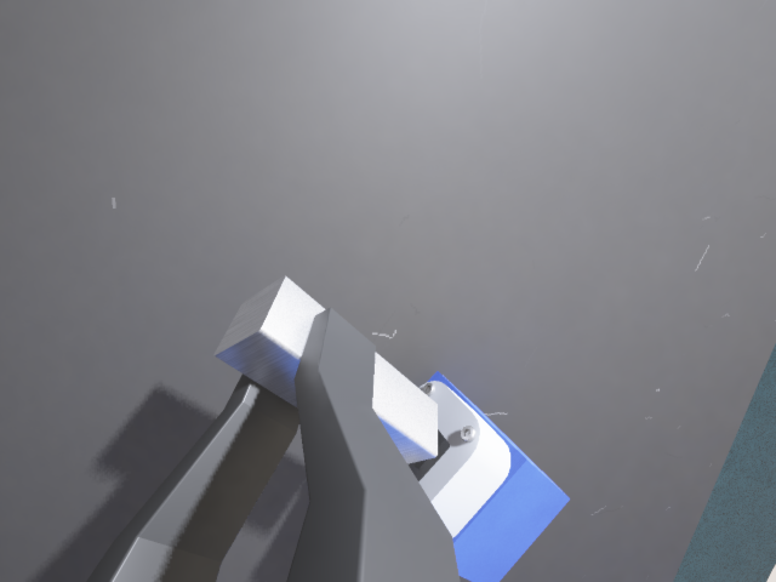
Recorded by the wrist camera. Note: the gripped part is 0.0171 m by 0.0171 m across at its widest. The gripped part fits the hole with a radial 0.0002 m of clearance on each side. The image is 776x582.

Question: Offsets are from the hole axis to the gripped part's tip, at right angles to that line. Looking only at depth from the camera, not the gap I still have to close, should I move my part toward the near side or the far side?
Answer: Toward the far side.

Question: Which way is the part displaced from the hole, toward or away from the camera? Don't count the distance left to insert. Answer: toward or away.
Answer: toward

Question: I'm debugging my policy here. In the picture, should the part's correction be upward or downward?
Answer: Downward

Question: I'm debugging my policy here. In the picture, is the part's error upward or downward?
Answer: Upward
